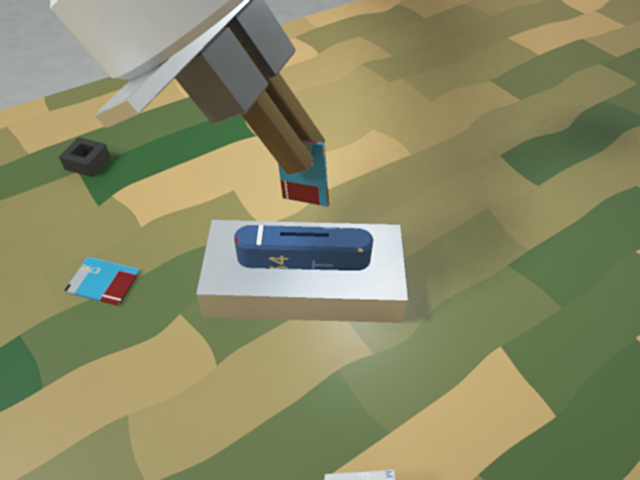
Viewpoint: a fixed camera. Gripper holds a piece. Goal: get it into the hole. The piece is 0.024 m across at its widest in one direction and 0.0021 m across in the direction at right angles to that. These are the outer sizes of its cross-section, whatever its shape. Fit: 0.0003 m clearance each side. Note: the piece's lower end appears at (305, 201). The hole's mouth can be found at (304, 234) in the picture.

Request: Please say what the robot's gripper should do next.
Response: Swing the piece's rear end 5 deg right and 13 deg toward the camera, pivoting on its leading end. Roll it 23 deg counterclockwise, as seen from its rear end. Move the piece 0.7 mm left and 4.6 mm toward the camera. Then slide it straight in.

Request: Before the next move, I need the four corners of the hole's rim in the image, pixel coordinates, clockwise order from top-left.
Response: (279, 231), (329, 233), (329, 237), (279, 235)

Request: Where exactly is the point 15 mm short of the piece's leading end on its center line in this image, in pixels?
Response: (302, 174)

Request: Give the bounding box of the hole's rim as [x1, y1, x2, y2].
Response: [279, 231, 329, 237]

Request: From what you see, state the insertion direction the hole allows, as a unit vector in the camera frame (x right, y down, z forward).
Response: [-0.02, 0.65, 0.76]

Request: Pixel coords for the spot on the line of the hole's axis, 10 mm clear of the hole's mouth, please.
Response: (304, 220)

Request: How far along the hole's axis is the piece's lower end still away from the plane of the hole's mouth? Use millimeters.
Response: 18.3 mm

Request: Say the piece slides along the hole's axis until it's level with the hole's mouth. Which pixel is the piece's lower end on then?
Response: (305, 227)

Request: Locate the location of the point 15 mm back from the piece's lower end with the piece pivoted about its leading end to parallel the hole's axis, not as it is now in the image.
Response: (305, 178)

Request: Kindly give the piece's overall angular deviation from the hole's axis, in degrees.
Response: 14 deg
